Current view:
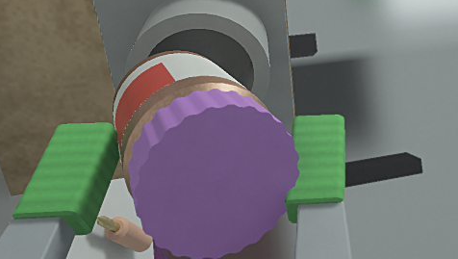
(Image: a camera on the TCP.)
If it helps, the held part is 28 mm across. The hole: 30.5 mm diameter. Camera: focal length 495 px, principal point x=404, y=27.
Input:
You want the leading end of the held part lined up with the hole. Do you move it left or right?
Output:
right
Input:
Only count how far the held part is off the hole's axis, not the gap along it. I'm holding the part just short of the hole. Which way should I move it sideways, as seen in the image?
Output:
Right.
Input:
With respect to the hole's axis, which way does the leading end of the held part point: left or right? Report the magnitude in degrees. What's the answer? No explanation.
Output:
left, 12 deg
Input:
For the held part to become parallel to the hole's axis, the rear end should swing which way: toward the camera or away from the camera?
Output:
away
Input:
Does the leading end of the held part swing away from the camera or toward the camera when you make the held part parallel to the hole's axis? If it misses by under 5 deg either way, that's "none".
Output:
toward
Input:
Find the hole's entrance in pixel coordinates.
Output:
x=200, y=76
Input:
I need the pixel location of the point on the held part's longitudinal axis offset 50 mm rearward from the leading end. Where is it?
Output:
x=215, y=168
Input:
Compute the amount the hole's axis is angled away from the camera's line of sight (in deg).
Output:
27 deg
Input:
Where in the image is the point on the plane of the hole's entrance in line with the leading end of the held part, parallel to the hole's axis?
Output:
x=181, y=74
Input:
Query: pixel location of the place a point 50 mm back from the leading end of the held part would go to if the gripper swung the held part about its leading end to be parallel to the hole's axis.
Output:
x=134, y=244
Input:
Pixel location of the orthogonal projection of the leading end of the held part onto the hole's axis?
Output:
x=195, y=103
